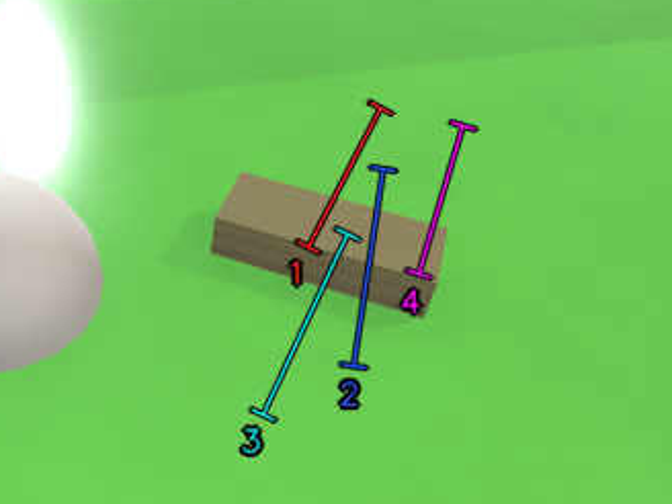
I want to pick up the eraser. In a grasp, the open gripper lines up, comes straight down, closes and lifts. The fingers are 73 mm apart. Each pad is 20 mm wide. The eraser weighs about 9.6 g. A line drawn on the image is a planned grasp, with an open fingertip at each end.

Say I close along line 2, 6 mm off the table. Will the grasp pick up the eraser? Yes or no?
Yes
